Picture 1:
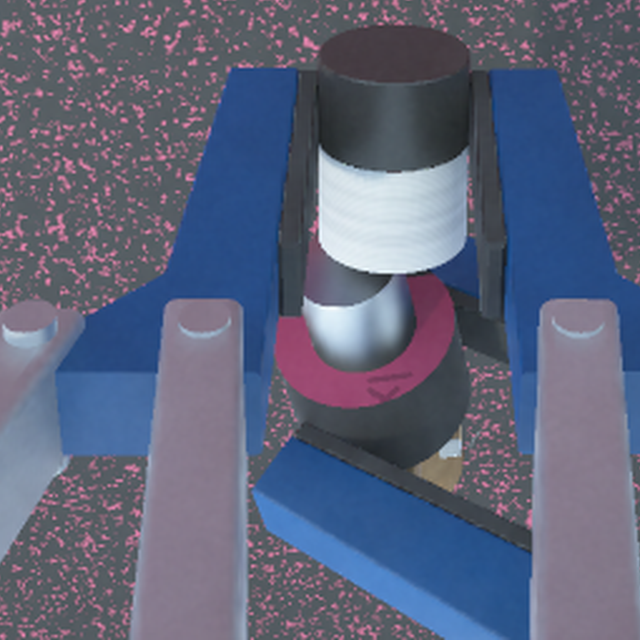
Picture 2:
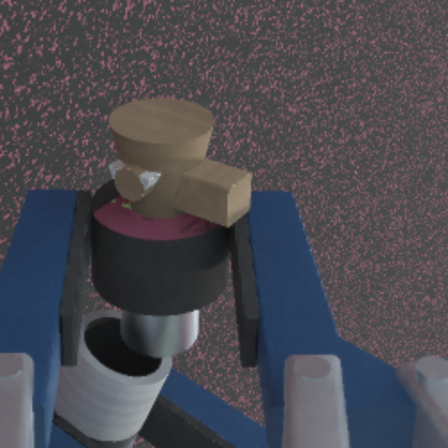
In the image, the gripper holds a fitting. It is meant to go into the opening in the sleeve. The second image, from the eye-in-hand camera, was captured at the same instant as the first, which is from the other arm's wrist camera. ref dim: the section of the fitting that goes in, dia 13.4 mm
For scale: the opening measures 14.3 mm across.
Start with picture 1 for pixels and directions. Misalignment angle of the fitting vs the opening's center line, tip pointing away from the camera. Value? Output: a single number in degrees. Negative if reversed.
-19
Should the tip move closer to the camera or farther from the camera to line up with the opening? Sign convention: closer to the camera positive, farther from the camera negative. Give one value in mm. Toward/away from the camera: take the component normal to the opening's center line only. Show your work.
Picture 1: tip at (345, 264), opening at (392, 234)
Picture 2: tip at (159, 334), opening at (123, 346)
Let g be the gap along the axis, d the offset away from picture 1's camera, and s the offset to the right in picture 1
s ≈ -5.7 mm
In picture 1 it looks 3.6 mm out along the axis: 0.87 g - 0.5 d - 0.01 s = 3.6
In picture 2 it looks 4.8 mm across the axis (right is positive): -0.93 d - 0.37 s = 4.8
Solving: g = 2.4 mm, d = -2.9 mm
=> -2.9
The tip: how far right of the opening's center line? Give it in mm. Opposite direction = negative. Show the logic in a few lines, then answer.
Tip at (345, 264), opening at (392, 234)
Gap along the axis ≈ 2.5 mm
Pushed straight in, it lands at (345, 246)
Its miss has a component of 47.0 px left
Scale that way ≈ 8.26 px/mm
Offset = 47.0 / 8.26 = 5.7 mm
=> -5.7
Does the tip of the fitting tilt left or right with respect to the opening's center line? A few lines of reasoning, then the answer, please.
Tip at (345, 264)
30 mm back along its center line: (388, 413)
If it were straight, that would be at (345, 474)
The difference has a component of 42.6 px right
At about 7.74 px/mm, that's 42.6 / 7.74 = 5.5 mm
Its tail end leans asin(5.5 / 30) = 11° that way, so its tip points left
=> Left
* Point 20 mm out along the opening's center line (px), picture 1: (391, 375)
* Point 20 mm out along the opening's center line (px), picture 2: (166, 255)
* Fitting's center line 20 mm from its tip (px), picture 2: (160, 234)
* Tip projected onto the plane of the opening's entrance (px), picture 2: (154, 344)
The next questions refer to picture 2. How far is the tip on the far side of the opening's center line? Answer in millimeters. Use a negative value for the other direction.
4.3
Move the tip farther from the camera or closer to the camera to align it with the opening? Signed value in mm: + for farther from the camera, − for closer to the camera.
-4.3
